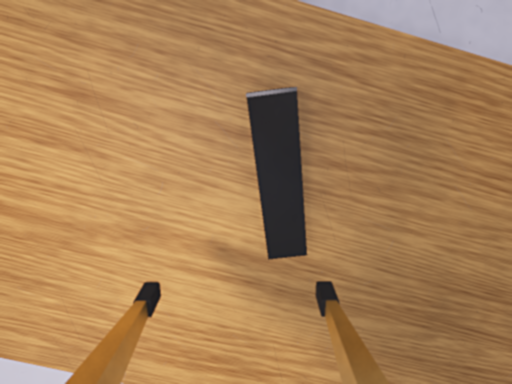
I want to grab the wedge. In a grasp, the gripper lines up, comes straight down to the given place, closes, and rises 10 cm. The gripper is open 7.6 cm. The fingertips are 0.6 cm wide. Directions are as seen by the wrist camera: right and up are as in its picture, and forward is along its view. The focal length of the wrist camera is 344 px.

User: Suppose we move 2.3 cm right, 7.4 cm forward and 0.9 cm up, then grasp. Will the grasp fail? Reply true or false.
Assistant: true

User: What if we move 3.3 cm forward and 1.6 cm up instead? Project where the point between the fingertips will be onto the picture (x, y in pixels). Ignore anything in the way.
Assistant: [240, 245]

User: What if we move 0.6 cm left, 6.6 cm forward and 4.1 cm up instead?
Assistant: [234, 202]

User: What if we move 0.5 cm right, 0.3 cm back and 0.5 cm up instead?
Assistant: [247, 280]

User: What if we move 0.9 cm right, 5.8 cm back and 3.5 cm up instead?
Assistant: [255, 231]
